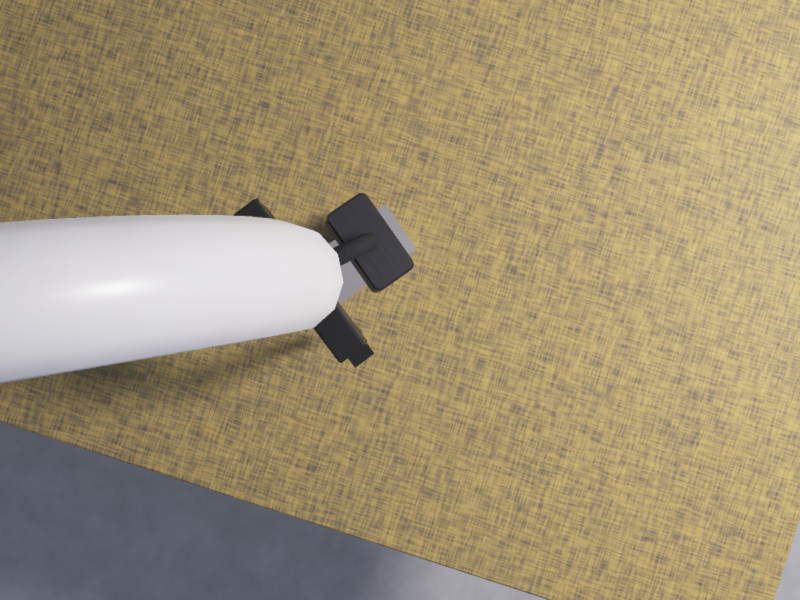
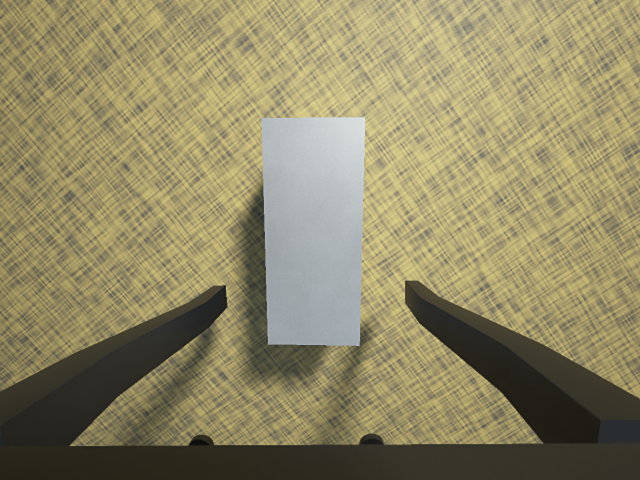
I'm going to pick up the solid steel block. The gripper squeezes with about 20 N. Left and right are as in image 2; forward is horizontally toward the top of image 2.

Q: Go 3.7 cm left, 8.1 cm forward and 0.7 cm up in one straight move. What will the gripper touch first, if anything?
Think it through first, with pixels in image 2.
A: Path of the gripper's tip: [314, 294] to [244, 152]
Height above the table: 4.1 cm to 4.8 cm
After 6.7 cm, a finger hits the solid steel block at [363, 173].
Answer: The solid steel block
